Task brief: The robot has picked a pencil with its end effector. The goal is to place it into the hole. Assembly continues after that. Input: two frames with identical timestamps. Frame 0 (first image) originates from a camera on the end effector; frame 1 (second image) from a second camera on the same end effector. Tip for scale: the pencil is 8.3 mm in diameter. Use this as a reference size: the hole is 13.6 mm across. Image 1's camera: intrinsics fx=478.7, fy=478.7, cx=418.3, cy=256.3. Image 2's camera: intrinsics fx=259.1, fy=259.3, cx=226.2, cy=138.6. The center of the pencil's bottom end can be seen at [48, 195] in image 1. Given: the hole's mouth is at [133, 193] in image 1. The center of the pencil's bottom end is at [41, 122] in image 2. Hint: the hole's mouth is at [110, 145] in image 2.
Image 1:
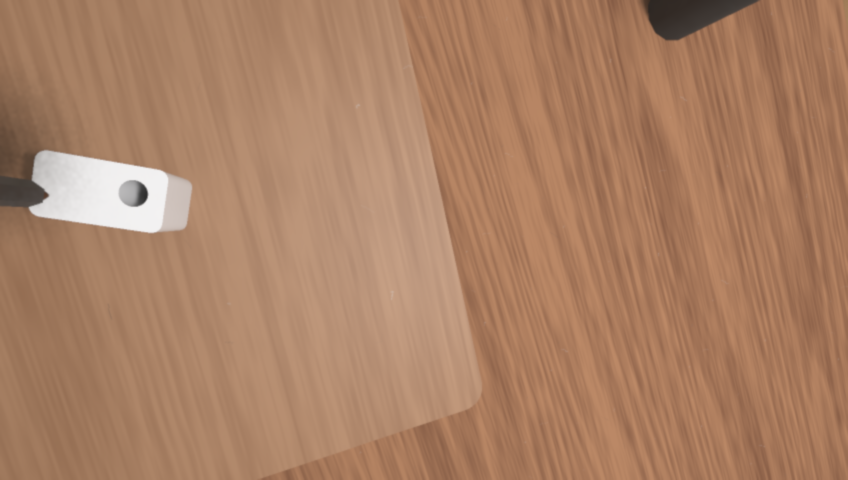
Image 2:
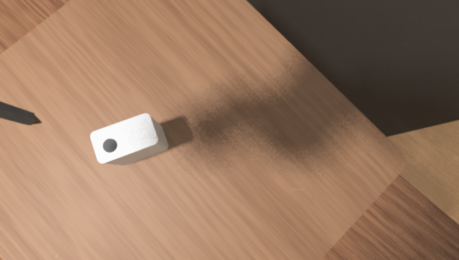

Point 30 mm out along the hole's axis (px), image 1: [109, 189]
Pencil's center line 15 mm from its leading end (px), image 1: [21, 193]
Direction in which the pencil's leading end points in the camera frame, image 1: [-0.23, -0.07, 0.97]
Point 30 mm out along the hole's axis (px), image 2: [94, 141]
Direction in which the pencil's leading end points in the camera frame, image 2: [-0.03, 0.14, 0.99]
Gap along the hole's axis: 88.2 mm
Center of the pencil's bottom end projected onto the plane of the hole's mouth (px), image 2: [104, 141]
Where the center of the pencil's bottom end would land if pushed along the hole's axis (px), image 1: [139, 204]
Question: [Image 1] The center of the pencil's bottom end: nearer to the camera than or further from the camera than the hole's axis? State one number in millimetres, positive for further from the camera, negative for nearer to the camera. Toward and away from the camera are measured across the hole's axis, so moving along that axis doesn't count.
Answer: -3.2
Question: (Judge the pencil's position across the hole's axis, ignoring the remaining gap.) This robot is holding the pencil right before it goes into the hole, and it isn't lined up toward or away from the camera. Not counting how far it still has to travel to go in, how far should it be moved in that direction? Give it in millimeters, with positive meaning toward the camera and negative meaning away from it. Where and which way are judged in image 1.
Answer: -3.2 mm
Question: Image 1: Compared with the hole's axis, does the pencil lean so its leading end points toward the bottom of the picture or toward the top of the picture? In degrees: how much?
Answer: 0°
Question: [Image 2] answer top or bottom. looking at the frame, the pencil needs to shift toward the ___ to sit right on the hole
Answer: bottom
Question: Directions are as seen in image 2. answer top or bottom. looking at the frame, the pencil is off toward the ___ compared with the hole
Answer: top
